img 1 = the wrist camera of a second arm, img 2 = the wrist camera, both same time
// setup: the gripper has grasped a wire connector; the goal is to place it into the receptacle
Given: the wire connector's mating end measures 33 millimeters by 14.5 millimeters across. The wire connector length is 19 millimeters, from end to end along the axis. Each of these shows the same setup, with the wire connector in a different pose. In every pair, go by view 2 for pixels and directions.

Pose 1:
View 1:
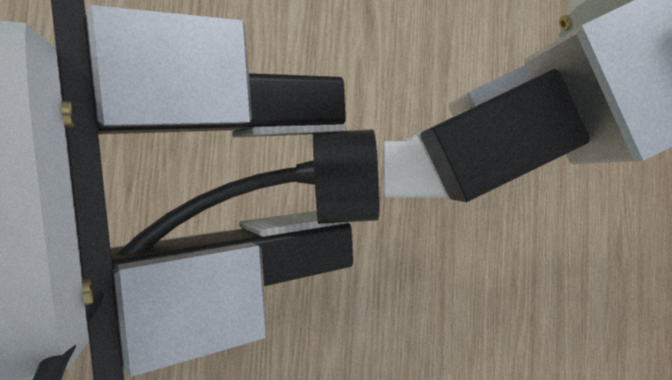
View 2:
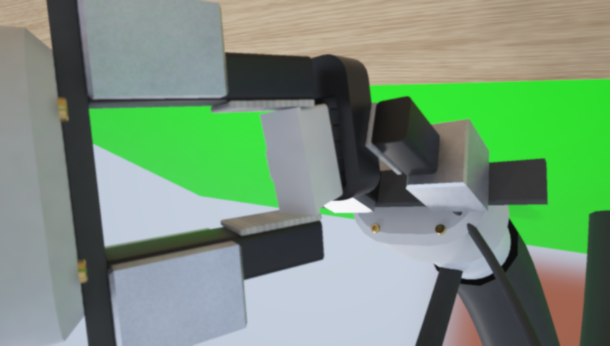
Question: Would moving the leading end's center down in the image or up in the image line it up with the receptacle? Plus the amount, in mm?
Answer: up, 2.8 mm
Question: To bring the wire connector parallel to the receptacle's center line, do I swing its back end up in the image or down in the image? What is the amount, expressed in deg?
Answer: up, 7 degrees
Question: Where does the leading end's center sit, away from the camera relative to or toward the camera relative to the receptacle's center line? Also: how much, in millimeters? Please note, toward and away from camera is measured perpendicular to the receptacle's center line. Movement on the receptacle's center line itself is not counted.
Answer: away, 0.5 mm

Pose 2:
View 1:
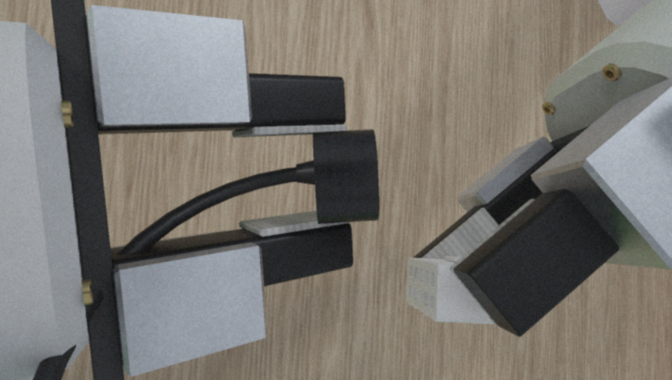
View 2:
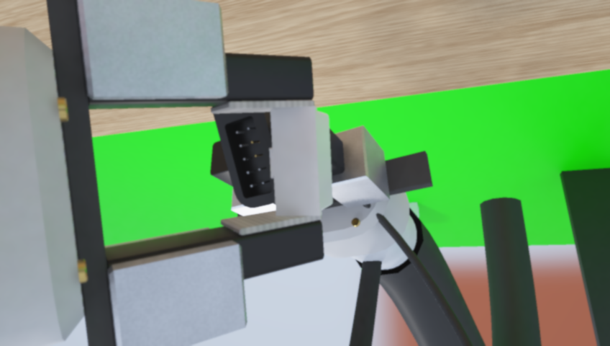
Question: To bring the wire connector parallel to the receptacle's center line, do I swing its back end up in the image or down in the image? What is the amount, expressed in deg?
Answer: down, 3 degrees
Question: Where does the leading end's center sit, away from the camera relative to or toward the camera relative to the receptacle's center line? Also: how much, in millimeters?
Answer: toward, 34.2 mm
